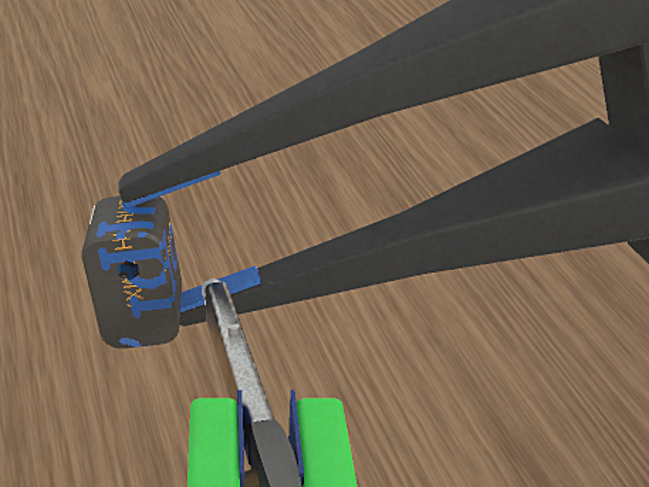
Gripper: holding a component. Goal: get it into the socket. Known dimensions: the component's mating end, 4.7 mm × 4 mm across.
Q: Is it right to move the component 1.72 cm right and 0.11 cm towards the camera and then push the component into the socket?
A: No. That move goes the wrong way. Swing the component's tail end 11° left and 2° away from the camera, pivoting on its leading end. Roll it 8° counterclockwise, as seen from its tail end. Shift the component 1.72 cm left and 0.11 cm towards the camera. Then push it straight in.
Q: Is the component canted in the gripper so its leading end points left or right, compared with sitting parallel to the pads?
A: left
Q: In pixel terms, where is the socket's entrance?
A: (128, 271)
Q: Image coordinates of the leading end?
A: (211, 287)
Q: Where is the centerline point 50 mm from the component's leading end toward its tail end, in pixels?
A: (275, 485)
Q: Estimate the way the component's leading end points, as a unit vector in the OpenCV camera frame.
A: [-0.20, -0.35, 0.92]
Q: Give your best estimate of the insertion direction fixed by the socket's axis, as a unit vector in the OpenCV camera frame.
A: [0.00, -0.37, 0.93]
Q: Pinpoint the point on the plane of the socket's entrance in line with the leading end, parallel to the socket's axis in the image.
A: (211, 282)
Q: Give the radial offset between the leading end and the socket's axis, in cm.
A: 1.72 cm
